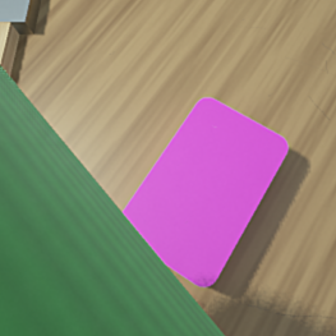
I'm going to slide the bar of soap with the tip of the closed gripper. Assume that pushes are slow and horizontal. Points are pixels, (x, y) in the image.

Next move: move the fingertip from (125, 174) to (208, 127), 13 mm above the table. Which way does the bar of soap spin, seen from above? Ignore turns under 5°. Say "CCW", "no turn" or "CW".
CW
